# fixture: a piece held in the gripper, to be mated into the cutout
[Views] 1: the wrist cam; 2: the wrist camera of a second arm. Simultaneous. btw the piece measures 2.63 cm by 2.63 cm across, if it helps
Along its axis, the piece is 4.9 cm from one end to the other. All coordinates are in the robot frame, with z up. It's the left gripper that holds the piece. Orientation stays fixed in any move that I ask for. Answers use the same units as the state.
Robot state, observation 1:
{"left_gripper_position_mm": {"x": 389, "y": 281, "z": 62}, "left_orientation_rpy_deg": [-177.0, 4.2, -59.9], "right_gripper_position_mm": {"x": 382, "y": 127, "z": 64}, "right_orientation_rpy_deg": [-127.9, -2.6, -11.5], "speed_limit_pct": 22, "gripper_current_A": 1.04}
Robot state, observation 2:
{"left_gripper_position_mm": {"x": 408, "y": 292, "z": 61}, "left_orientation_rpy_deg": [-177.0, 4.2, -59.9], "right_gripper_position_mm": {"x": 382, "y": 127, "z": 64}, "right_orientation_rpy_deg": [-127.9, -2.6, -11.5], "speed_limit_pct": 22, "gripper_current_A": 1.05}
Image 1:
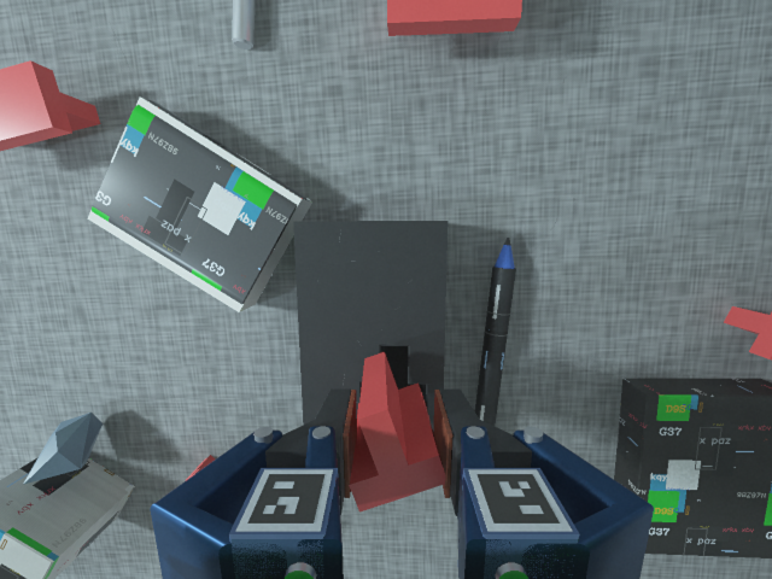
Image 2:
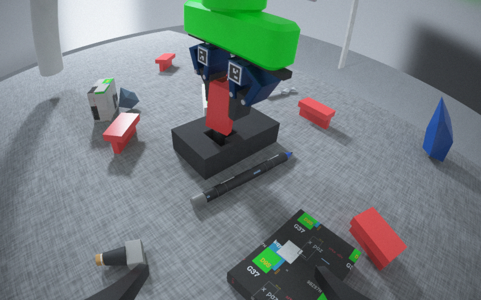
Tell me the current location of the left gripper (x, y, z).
{"x": 408, "y": 292, "z": 61}
